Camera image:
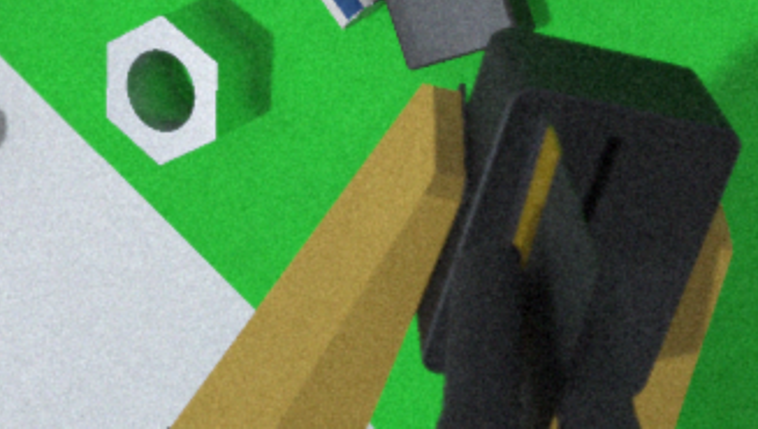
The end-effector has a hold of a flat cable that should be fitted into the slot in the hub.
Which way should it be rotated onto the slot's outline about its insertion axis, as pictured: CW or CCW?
CW

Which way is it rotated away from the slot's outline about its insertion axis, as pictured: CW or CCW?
CCW

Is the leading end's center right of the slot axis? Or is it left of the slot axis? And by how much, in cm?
0.59 cm left

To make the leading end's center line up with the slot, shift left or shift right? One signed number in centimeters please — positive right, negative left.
0.59

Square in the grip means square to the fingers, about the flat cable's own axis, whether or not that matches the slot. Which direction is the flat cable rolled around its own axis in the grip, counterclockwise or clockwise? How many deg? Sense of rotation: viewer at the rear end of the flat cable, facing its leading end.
15° clockwise

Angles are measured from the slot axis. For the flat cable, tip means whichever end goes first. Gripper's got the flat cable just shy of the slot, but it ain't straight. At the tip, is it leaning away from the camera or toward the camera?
Away

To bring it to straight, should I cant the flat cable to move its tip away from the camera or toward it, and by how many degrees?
Tip toward the camera, 2°

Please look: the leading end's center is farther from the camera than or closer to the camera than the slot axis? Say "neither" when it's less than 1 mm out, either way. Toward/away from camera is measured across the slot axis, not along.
closer

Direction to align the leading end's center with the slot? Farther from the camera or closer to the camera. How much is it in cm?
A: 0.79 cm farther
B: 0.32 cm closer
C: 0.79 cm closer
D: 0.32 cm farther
A
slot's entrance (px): (576, 244)
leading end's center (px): (512, 217)
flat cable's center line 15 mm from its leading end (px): (532, 301)
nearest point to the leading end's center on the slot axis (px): (580, 256)
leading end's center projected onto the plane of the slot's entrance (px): (509, 205)
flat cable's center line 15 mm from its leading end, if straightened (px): (536, 305)
